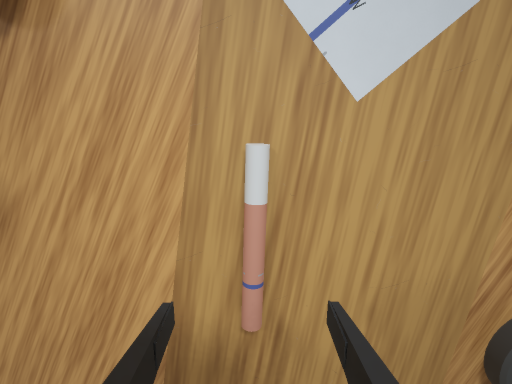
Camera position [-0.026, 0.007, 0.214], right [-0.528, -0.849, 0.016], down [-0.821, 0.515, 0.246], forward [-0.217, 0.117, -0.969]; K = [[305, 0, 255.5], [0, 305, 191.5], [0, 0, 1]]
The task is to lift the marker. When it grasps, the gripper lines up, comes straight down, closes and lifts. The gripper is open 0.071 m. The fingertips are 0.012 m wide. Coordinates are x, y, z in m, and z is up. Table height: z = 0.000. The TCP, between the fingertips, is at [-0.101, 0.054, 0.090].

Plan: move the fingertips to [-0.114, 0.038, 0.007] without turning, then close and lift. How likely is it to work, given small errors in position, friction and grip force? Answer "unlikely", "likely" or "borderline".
likely

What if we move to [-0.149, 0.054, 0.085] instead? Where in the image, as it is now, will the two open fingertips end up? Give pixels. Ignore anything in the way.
[231, 374] and [368, 372]

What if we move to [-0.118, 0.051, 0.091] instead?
[201, 336] and [350, 335]

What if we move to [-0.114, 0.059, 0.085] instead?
[184, 328] and [329, 327]
